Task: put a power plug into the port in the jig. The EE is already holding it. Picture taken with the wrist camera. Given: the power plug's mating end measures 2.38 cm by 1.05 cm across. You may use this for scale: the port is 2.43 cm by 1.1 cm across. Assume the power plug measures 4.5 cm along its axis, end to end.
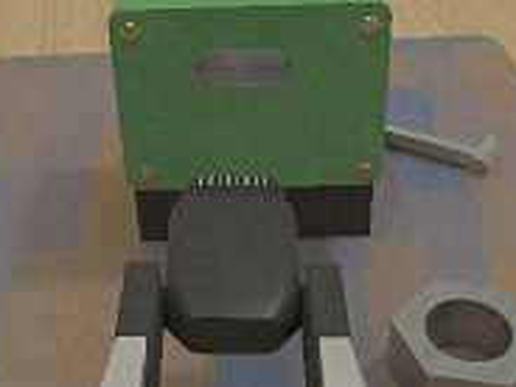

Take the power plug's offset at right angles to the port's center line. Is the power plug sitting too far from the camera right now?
Yes
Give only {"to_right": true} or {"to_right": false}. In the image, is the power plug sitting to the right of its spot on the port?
{"to_right": false}
